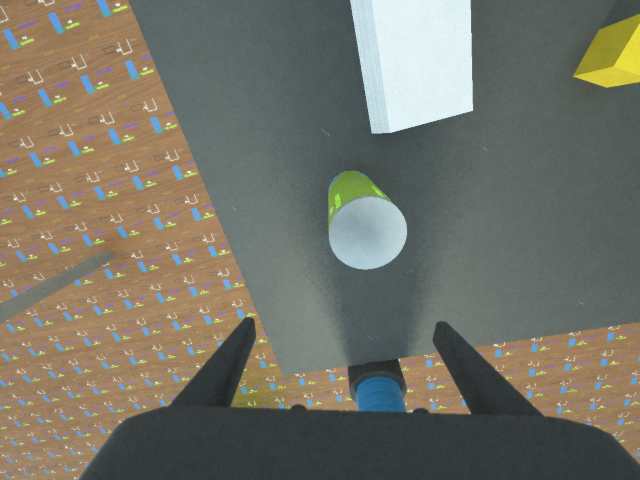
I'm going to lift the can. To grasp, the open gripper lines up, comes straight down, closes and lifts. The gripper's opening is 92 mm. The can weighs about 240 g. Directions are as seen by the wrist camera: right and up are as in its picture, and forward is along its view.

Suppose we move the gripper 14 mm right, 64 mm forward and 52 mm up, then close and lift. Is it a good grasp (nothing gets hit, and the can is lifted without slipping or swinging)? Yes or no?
Yes

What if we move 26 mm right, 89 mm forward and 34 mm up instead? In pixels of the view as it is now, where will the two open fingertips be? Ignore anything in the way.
[311, 252] and [417, 254]

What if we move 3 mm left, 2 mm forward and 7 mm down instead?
[250, 339] and [426, 343]
